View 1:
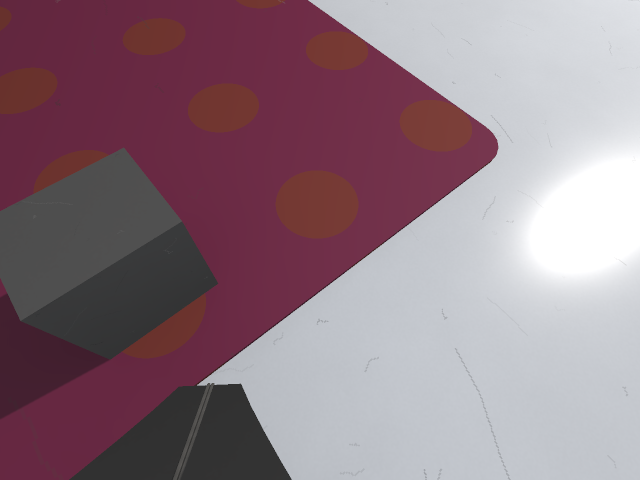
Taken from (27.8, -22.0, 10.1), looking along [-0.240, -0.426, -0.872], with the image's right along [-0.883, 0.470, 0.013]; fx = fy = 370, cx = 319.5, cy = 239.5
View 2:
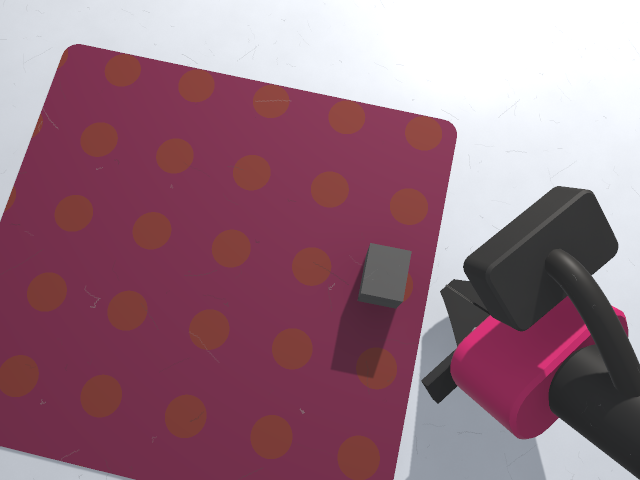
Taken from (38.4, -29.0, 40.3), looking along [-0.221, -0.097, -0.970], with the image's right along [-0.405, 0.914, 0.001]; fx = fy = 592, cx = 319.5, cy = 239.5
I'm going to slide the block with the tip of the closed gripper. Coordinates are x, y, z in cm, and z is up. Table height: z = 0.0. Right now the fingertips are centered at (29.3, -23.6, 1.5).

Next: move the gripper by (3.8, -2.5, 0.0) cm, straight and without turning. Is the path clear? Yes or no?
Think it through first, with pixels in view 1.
Path of the gripper's tip: (214, 409) to (4, 388)
Height above the table: 1.5 cm to 1.5 cm
Nothing is in the way.
Answer: Yes
